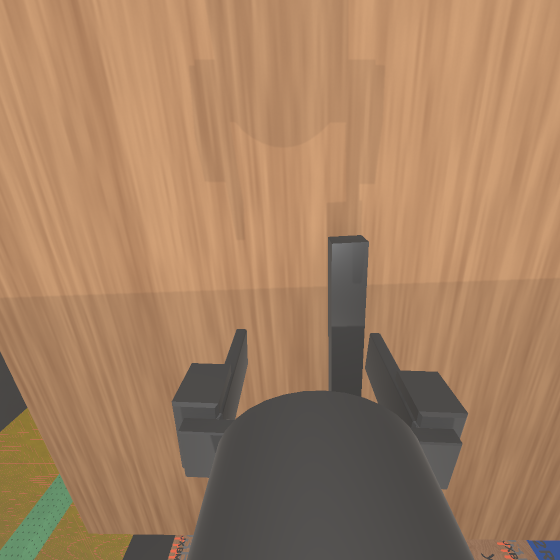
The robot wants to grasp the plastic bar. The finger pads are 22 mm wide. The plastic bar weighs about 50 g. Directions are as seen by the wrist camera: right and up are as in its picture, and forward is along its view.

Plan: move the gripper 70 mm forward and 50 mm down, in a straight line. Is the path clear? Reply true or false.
false

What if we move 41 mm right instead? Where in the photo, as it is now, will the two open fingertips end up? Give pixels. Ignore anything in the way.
(325, 346) and (445, 350)

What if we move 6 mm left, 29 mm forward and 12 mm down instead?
(243, 354) and (343, 357)
